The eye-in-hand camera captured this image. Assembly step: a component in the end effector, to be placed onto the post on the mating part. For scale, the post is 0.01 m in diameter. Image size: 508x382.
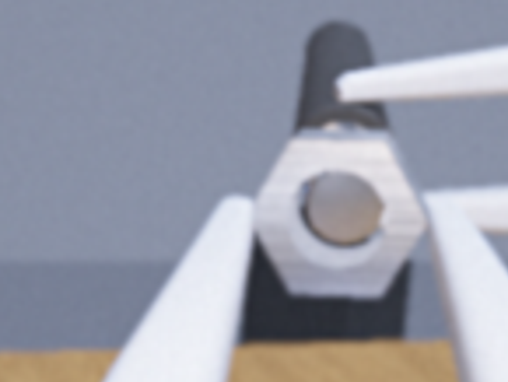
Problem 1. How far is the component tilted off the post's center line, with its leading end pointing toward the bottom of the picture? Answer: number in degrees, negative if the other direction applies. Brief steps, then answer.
Leading end at (344, 203)
10 mm back along its center line: (335, 221)
If it were straight, that would be at (345, 228)
The difference has a component of 6.6 px toward the top of the picture
At about 9.51 px/mm, that's 6.6 / 9.51 = 0.7 mm
Its back end leans asin(0.7 / 10) = 4° that way, so its leading end points toward the bottom of the picture
Final answer: 4

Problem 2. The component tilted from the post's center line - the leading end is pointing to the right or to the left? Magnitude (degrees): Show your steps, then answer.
Leading end at (344, 203)
10 mm back along its center line: (335, 221)
If it were straight, that would be at (345, 228)
The difference has a component of 10.4 px to the left
At about 9.9 px/mm, that's 10.4 / 9.9 = 1.1 mm
Its back end leans asin(1.1 / 10) = 6° that way, so its leading end points to the right
Final answer: 6° right

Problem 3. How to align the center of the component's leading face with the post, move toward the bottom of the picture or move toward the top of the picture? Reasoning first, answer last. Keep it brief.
Leading end at (344, 203), post at (345, 205)
Gap along the axis ≈ 12.5 mm
Pushed straight on, it lands at (343, 176)
Its miss has a component of 29.4 px toward the top of the picture
Scale that way ≈ 8.08 px/mm
Offset = 29.4 / 8.08 = 3.6 mm
Final answer: down
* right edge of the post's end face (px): (385, 205)
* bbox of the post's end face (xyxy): [305, 167, 384, 243]
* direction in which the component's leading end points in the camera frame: [0.14, -0.21, 0.97]
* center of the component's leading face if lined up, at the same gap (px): (346, 235)
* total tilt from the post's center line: 7°
